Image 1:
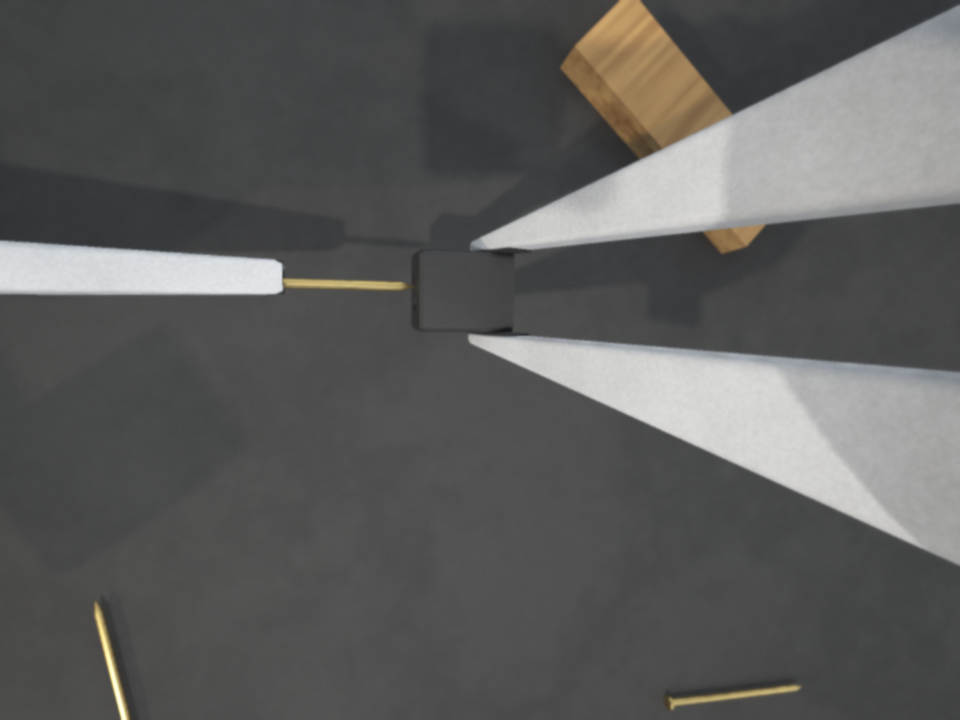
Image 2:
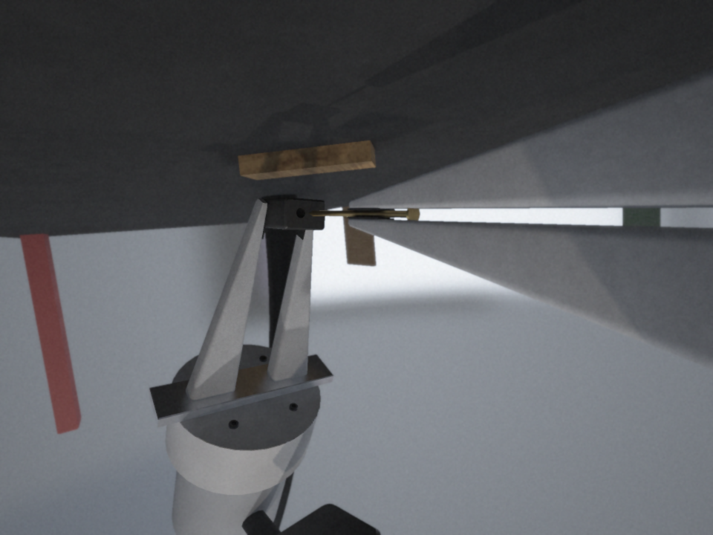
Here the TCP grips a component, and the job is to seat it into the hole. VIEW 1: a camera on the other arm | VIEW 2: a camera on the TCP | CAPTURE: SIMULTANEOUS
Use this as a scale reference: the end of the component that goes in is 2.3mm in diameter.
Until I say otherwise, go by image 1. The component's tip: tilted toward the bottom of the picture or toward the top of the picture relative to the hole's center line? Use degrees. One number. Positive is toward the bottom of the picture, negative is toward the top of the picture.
0
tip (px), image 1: (414, 286)
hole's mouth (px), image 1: (415, 302)
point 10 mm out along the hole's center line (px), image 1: (374, 301)
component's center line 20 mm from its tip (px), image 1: (331, 284)
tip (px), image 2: (309, 213)
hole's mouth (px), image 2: (300, 213)
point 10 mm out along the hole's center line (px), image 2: (313, 213)
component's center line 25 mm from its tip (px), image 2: (343, 213)
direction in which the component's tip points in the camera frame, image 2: [-0.61, -0.13, 0.78]
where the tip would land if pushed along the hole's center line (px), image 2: (308, 213)
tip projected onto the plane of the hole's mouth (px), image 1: (415, 286)

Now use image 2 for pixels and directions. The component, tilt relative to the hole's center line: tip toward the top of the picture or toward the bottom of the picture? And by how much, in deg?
0°
